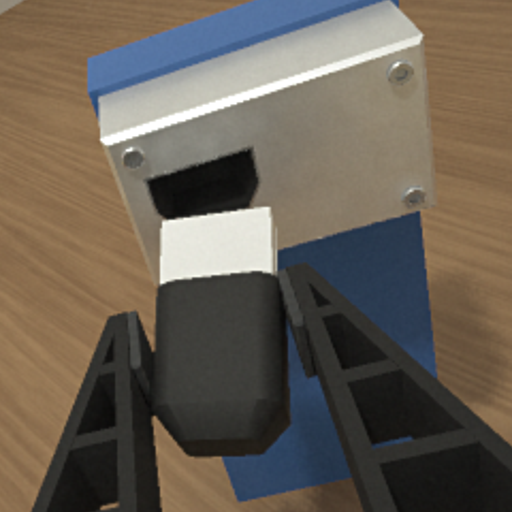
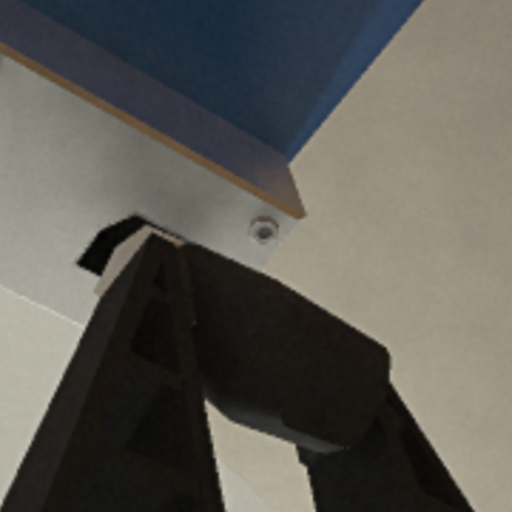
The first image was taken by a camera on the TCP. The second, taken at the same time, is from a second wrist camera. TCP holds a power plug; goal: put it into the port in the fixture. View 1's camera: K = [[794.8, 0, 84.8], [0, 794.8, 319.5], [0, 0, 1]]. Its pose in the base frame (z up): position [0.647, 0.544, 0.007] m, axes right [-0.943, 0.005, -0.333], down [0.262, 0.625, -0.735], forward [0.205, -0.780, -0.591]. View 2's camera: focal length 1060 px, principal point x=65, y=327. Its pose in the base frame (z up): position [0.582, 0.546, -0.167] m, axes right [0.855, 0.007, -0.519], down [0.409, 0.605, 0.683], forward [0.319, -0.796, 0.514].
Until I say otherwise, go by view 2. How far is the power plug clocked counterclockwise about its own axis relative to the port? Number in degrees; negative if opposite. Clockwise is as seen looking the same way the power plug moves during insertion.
0

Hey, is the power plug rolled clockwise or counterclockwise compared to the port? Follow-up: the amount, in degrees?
0 degrees

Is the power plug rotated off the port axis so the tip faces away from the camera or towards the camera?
Away

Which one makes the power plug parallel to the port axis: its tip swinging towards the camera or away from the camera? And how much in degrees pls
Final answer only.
Towards, 9 degrees

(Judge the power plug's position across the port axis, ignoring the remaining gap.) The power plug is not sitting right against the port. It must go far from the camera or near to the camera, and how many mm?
Far from the camera, by 3.9 mm.

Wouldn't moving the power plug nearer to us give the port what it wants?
No

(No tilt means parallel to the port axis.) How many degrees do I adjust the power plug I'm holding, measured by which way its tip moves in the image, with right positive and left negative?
24°

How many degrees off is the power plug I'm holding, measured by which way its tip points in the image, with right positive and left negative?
-24°
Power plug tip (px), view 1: x=221, y=230
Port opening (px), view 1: x=205, y=191
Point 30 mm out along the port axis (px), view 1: x=225, y=270
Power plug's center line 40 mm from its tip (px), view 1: x=221, y=406
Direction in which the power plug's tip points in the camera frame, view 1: [0.07, -0.90, 0.44]
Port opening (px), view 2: x=151, y=263
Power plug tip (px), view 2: x=164, y=276
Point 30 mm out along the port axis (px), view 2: x=165, y=370
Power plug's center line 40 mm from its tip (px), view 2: x=299, y=375
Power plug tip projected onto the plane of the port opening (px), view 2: x=159, y=243
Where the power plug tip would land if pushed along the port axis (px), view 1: x=215, y=206

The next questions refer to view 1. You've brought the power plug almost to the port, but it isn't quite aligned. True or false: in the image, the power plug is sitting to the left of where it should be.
False

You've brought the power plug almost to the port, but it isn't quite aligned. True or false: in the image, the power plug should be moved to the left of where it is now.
True
